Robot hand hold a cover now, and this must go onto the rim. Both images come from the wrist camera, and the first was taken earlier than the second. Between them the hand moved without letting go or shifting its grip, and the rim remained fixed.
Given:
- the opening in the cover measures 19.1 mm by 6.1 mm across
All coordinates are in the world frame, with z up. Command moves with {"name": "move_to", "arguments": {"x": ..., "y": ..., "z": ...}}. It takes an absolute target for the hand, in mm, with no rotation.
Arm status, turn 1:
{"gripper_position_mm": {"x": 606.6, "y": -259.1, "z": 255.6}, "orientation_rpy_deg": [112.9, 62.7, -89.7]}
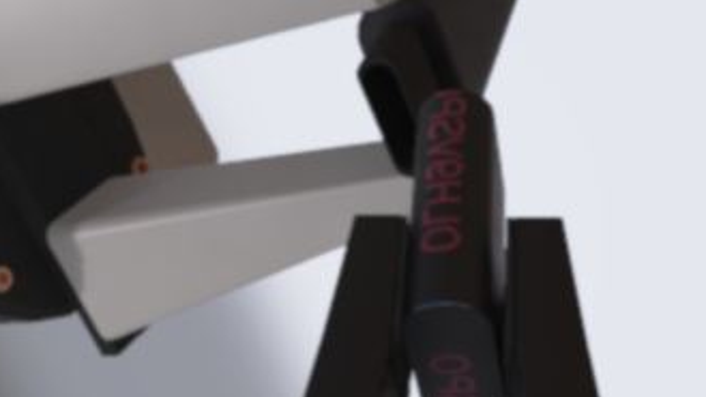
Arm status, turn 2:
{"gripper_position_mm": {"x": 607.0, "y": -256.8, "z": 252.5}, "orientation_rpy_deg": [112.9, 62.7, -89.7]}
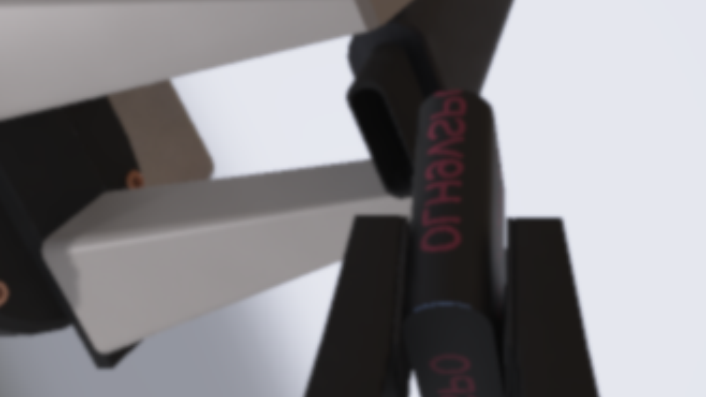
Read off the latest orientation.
[112.9, 62.7, -89.7]
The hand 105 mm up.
{"name": "move_to", "arguments": {"x": 607.0, "y": -256.8, "z": 357.5}}
